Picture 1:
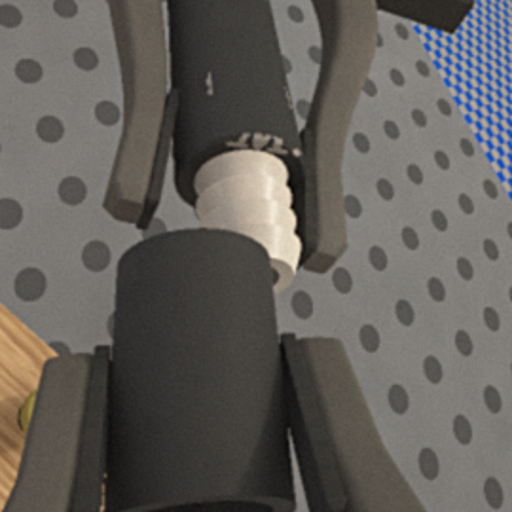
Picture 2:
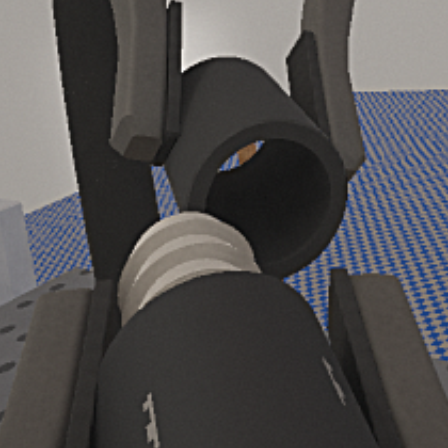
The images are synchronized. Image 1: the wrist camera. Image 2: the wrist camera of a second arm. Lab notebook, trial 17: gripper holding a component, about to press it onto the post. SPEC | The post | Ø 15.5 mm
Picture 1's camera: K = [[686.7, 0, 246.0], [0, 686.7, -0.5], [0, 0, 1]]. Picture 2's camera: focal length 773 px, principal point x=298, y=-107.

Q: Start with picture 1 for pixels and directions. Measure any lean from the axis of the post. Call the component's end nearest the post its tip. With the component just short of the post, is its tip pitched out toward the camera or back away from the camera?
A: Out toward the camera

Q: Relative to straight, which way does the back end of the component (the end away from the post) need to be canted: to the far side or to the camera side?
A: Camera side

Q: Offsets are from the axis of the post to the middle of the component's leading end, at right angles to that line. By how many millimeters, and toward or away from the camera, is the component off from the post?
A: 9 mm toward the camera.

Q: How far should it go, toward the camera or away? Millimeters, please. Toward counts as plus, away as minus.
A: -9 mm

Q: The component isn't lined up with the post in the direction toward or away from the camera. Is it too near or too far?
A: Too near

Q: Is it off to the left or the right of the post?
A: left

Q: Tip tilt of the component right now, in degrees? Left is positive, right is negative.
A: -2°

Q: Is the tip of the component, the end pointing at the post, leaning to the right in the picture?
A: Yes
